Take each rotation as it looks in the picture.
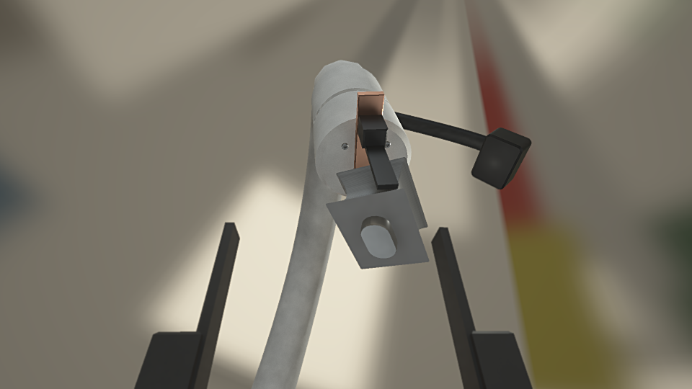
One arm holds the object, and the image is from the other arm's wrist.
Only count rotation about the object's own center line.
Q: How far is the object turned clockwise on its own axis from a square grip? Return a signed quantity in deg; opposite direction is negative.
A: -23

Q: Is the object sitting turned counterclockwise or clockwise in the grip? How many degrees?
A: counterclockwise, 23 deg

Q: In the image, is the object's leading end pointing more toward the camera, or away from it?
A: toward
